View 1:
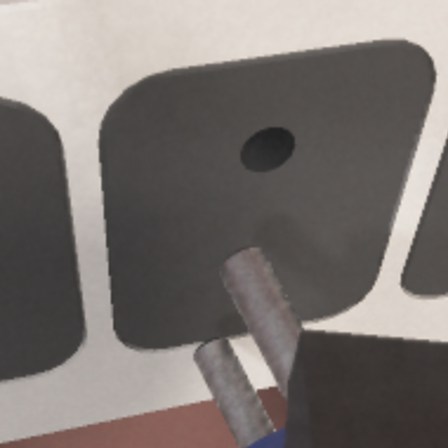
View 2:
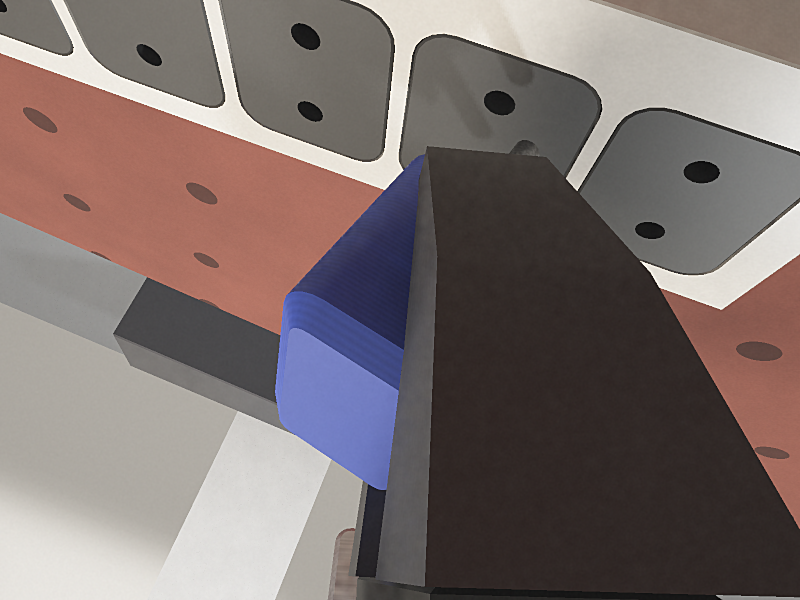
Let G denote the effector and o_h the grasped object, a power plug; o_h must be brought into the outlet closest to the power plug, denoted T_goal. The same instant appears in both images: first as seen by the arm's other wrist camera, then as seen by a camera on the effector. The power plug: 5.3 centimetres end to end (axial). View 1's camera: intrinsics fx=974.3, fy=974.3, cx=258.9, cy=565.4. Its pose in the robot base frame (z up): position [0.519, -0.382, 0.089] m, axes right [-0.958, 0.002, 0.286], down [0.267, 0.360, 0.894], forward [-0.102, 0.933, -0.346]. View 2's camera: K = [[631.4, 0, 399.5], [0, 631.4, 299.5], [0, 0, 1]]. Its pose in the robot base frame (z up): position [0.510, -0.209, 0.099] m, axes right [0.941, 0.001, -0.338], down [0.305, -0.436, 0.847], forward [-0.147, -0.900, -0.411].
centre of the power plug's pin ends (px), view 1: [222, 305]
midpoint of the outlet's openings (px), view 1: [259, 221]
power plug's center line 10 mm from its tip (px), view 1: [267, 392]
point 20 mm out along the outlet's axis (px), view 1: [318, 380]
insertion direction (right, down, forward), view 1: [-0.29, -0.89, 0.35]
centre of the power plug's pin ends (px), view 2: [508, 191]
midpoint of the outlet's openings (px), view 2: [487, 139]
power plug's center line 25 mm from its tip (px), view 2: [442, 281]
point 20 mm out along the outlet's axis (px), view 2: [454, 226]
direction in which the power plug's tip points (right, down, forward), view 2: [0.50, -0.65, 0.57]
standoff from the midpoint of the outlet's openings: 9 mm
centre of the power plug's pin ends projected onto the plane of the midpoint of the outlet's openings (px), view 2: [522, 150]
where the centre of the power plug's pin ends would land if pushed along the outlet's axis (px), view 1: [197, 232]

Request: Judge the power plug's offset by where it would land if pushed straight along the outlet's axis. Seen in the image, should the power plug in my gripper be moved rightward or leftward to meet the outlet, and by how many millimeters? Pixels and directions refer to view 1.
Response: Rightward, 6 mm

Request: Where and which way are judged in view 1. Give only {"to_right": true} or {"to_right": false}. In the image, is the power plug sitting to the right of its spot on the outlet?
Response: {"to_right": false}

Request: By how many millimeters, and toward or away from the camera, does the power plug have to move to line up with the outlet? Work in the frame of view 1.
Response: 2 mm away from the camera.

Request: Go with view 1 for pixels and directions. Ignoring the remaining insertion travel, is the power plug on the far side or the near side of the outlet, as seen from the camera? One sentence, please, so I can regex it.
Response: It is on the near side.

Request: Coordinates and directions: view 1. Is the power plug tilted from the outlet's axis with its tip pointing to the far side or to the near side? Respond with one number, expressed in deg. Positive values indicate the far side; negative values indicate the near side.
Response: -16

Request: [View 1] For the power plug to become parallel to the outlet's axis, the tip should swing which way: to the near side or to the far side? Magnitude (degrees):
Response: 16° to the far side

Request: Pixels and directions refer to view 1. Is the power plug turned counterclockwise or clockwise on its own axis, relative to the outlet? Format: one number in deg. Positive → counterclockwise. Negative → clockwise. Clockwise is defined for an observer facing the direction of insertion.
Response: -1

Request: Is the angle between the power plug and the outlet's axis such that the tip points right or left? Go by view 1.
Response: left

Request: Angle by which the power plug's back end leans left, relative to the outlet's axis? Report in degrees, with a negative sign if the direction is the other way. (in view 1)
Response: -8

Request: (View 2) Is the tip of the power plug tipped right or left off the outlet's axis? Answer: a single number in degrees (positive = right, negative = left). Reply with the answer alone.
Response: 12

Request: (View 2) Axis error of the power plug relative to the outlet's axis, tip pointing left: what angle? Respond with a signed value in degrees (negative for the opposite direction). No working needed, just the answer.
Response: -12

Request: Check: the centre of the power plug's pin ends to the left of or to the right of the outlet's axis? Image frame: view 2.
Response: right

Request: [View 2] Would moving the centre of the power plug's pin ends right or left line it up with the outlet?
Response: left
